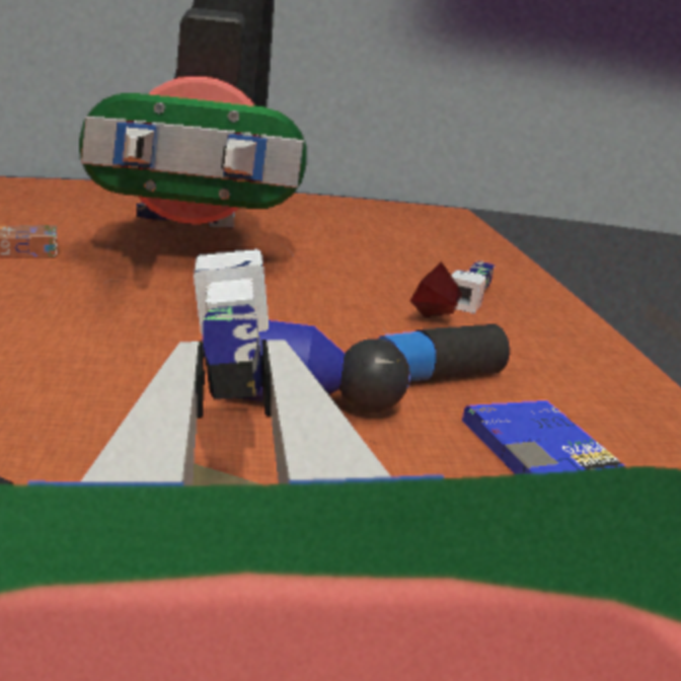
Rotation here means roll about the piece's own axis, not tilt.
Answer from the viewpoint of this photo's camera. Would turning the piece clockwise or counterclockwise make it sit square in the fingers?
Clockwise
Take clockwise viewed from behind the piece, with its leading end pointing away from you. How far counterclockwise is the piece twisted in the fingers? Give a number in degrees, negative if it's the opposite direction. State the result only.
5
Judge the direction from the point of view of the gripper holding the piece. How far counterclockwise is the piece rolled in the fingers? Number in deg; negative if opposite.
5
